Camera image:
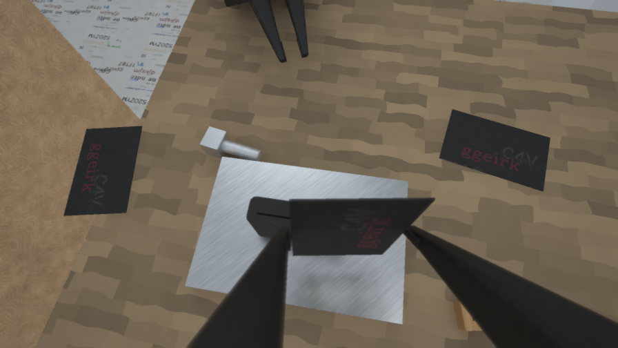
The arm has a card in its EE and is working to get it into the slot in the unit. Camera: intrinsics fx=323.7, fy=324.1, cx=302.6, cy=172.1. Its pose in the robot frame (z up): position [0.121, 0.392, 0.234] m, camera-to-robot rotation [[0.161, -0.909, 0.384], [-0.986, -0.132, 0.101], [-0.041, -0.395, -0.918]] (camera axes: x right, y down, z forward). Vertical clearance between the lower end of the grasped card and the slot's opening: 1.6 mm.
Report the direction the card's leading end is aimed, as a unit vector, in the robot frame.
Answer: [-0.08, 0.04, -1.00]

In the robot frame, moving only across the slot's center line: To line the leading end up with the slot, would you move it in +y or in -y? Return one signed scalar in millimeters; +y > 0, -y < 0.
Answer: 27.5

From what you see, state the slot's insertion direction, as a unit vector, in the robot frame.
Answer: [0.00, 0.00, -1.00]

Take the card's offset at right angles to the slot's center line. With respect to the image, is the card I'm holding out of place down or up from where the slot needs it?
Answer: down

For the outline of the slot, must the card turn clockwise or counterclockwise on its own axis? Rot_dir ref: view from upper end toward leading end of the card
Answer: Clockwise

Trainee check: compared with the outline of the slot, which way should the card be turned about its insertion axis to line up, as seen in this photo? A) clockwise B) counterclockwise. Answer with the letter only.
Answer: A

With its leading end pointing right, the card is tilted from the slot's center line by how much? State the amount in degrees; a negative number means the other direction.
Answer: -3

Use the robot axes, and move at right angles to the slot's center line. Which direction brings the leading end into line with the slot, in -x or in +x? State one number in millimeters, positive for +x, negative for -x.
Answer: 18.3

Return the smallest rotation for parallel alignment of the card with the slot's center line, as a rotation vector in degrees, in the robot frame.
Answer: [-2, -5, 0]

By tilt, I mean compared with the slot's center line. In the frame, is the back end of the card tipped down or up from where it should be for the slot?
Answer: up

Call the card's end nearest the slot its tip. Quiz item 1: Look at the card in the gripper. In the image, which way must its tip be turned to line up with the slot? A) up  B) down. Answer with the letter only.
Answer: A
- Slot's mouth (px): x=298, y=219
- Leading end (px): x=337, y=254
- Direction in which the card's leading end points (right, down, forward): [-0.01, 0.46, 0.89]
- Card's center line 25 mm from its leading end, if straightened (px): x=340, y=247
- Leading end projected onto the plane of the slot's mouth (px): x=337, y=255
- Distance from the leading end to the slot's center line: 33.0 mm
